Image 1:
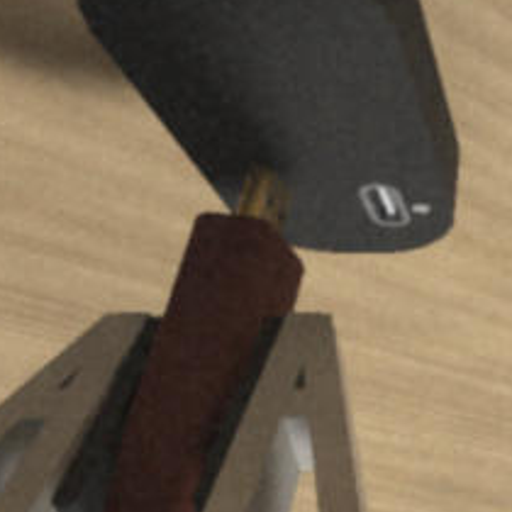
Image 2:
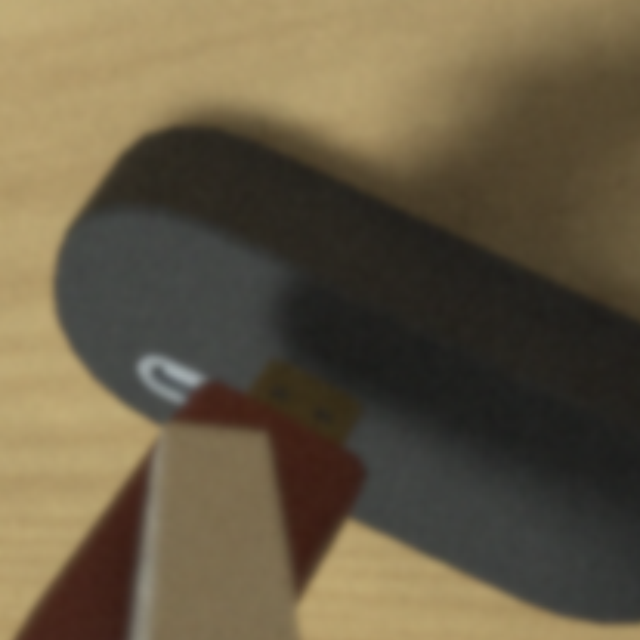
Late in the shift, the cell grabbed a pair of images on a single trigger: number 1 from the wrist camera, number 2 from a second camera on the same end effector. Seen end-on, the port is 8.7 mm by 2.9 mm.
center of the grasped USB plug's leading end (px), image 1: (272, 180)
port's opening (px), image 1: (385, 205)
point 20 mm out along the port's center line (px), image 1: (364, 368)
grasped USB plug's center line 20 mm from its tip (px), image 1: (219, 358)
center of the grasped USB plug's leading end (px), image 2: (315, 387)
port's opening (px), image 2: (197, 392)
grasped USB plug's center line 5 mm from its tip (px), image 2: (287, 429)
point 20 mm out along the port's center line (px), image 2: (83, 583)
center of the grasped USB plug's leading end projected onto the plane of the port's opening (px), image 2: (324, 370)
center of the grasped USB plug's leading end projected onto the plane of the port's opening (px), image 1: (275, 166)

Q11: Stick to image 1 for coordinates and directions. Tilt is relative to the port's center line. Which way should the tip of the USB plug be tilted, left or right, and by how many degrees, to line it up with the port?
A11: Left, 5 degrees

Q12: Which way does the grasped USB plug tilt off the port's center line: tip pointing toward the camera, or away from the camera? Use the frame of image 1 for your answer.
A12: toward

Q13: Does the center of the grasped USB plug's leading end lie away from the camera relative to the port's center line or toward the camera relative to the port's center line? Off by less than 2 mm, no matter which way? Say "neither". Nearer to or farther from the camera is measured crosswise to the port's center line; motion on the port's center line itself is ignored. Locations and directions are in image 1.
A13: toward

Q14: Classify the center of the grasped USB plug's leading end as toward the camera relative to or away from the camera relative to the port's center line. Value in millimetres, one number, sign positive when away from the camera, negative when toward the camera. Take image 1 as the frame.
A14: -5.4

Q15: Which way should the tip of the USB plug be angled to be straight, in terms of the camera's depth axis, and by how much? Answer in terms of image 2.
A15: Toward the camera, 6°

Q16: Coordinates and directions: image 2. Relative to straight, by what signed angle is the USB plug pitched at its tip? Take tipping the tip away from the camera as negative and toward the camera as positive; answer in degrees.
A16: -6°
